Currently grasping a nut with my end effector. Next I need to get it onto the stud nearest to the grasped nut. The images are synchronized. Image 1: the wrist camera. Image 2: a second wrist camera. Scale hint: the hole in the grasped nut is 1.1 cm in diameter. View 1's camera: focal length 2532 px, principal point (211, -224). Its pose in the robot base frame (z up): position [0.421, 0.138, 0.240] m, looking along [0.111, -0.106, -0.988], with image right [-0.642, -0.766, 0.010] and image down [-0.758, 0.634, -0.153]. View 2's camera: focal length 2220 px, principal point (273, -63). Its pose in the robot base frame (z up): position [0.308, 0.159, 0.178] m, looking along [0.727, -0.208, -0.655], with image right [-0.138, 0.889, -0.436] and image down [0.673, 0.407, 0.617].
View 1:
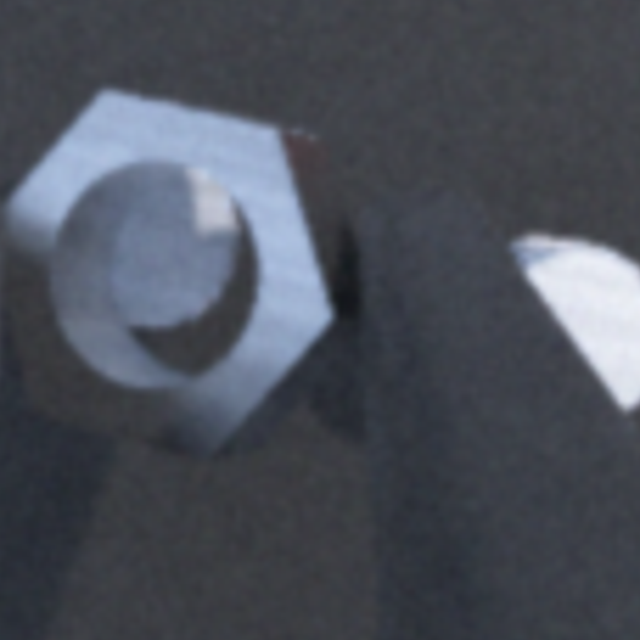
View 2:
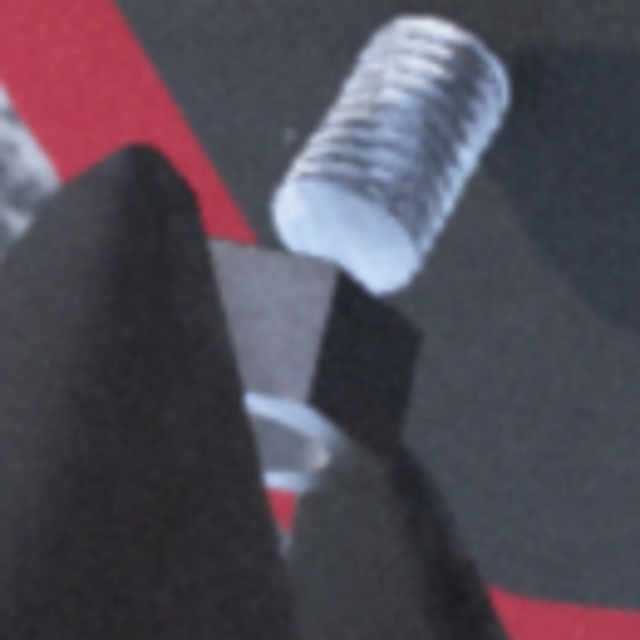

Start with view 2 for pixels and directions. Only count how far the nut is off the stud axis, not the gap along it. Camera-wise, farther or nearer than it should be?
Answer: Nearer
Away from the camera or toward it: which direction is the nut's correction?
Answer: Away from the camera.
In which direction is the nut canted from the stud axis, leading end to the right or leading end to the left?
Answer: Left
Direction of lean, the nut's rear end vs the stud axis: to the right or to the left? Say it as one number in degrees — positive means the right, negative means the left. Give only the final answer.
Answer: +16
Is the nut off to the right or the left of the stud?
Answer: It's off to the left.
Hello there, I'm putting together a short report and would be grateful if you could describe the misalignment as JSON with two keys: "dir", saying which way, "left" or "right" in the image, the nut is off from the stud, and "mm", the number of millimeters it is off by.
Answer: {"dir": "left", "mm": 2.0}
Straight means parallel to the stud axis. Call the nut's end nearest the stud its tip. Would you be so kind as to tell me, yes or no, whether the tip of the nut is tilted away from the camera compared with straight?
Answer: No
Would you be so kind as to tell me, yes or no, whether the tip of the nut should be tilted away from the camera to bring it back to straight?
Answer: Yes
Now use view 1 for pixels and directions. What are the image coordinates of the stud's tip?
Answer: (150, 238)
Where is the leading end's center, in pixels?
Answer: (210, 271)
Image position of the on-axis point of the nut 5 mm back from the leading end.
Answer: (177, 272)
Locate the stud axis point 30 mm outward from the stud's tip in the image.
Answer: (141, 257)
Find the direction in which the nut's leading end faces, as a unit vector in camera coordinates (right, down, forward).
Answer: [0.33, 0.18, 0.93]
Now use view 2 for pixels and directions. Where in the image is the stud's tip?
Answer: (342, 239)
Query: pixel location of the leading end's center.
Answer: (268, 297)
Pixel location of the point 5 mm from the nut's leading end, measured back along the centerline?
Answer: (247, 378)
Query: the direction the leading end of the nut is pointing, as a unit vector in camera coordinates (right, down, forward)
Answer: [0.23, -0.84, 0.49]
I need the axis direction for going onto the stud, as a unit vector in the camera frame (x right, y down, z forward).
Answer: [0.44, -0.62, 0.65]
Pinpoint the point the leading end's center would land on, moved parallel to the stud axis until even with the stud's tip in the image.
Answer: (328, 198)
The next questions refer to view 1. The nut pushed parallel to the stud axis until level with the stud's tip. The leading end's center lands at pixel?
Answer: (209, 265)
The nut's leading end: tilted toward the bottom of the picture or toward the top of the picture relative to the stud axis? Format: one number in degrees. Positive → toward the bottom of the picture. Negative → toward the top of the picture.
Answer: +2
